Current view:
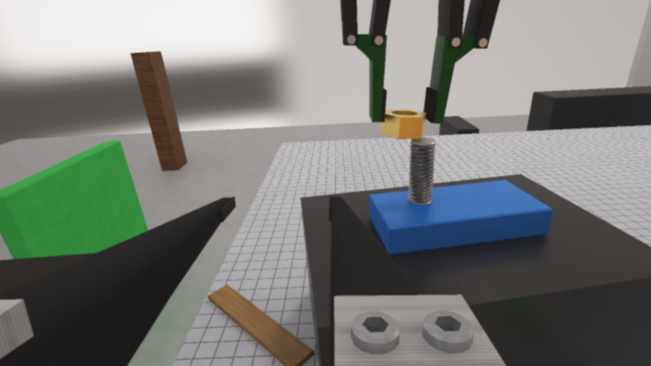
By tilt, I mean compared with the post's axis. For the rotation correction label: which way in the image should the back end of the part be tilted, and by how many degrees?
Left, 4°
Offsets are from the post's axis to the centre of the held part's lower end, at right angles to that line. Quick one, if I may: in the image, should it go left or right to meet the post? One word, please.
right
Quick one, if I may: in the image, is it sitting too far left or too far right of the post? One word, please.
left
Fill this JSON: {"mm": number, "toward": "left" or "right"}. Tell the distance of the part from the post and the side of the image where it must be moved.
{"mm": 12.8, "toward": "right"}
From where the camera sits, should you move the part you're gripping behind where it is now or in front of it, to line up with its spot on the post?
In front
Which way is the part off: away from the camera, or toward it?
away
